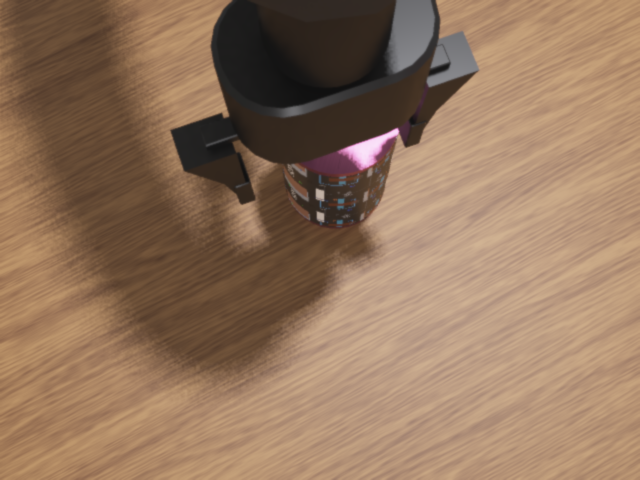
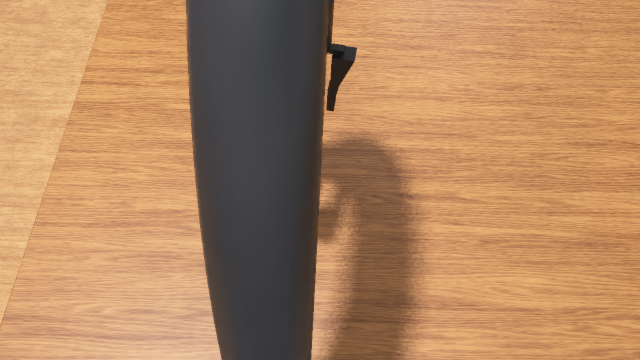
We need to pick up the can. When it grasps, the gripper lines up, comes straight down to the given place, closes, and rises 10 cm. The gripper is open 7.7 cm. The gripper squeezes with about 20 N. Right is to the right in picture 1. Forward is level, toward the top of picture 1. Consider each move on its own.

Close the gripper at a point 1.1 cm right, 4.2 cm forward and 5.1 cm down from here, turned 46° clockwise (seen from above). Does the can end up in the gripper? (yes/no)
yes

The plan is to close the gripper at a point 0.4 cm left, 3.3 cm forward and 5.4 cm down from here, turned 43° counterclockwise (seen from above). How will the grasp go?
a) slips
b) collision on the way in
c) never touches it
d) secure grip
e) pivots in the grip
d

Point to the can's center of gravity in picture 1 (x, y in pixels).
(336, 150)

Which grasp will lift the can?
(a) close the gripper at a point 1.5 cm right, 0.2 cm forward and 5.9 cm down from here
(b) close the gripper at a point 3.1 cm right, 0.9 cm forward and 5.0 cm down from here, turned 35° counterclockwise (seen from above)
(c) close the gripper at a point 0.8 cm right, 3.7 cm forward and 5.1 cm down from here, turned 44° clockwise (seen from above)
(c)

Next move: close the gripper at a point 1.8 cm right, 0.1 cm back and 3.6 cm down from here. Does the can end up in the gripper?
No
